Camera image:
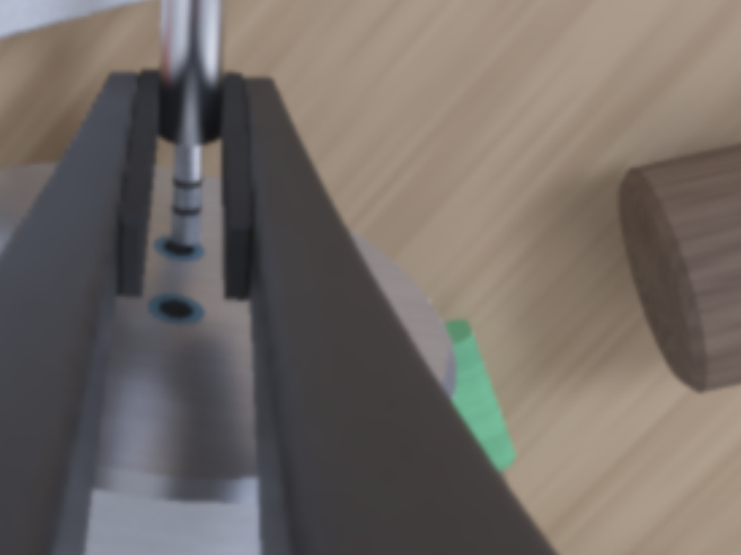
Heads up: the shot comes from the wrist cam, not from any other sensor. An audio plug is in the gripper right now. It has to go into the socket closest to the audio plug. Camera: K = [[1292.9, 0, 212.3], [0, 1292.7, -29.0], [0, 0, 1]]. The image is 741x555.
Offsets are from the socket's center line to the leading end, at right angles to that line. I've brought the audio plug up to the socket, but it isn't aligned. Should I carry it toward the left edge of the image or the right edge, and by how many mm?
The left edge, 0.6 mm
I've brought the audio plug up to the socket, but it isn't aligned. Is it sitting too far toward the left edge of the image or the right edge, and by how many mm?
The right edge, 0.6 mm
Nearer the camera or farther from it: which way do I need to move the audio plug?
Nearer the camera.
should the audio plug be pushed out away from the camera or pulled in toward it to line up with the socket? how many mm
pulled in toward the camera, 1.2 mm
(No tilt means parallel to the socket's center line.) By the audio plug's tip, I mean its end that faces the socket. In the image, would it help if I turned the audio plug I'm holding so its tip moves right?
No
